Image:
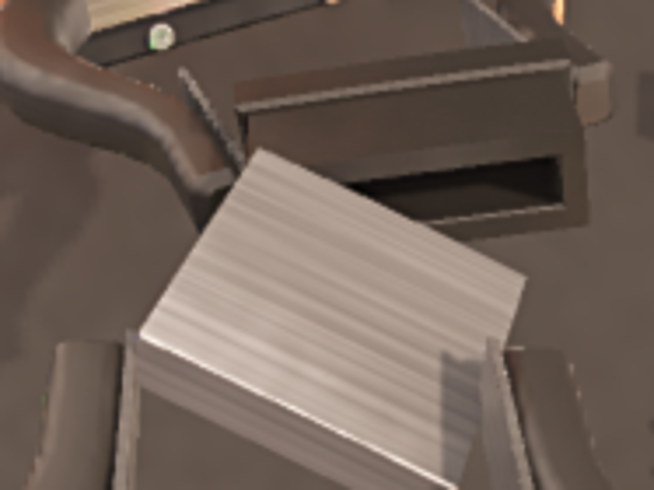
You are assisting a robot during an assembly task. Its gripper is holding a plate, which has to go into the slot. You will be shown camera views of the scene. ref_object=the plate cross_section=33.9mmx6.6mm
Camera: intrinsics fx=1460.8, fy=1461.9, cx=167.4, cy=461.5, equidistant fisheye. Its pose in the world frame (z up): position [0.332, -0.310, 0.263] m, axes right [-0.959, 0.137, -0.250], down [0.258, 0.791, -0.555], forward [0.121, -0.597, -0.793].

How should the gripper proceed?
Tilt the plate's rear end 19° to the right, pivoting on its leading end. Twist it 28° anticlockwise, as seen from its rear end. Shift the plate 5.1 mm to the right and 2.6 mm further from the camera. Then slide it straight in.

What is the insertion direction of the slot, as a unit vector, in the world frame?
[-0.13, -0.96, -0.25]

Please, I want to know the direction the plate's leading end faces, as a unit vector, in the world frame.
[-0.43, -0.86, -0.26]

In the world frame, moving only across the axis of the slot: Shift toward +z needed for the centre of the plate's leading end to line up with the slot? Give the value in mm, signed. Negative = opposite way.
-2.7

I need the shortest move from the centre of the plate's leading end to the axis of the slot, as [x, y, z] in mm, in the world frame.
[-4.9, 1.4, -2.7]

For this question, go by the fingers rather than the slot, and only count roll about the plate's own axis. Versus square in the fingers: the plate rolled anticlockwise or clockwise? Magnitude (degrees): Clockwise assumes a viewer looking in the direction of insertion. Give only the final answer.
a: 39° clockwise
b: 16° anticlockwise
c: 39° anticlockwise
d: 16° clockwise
d

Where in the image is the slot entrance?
[422, 199]

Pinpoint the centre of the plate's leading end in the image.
[383, 231]

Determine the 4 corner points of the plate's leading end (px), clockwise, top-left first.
[259, 146], [526, 276], [503, 315], [242, 189]

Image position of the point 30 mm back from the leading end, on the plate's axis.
[307, 391]

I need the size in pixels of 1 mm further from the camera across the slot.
7.0

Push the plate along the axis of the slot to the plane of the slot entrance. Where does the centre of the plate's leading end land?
[377, 187]

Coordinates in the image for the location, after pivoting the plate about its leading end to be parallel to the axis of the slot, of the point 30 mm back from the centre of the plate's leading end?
[403, 390]
